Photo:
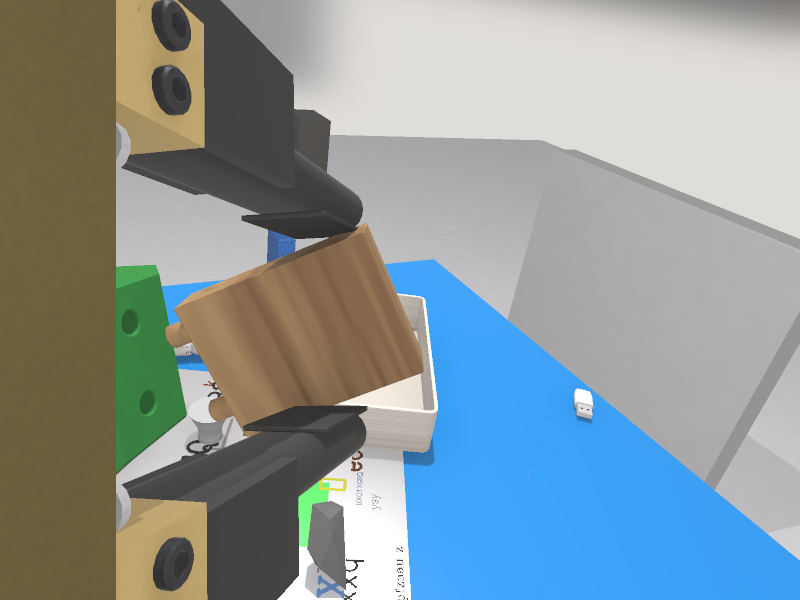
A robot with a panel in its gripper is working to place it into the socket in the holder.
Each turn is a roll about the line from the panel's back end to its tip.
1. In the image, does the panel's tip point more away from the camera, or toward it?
Away
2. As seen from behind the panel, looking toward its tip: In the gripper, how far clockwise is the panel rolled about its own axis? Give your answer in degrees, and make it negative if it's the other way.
-22
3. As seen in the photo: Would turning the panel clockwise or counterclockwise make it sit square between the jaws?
Clockwise
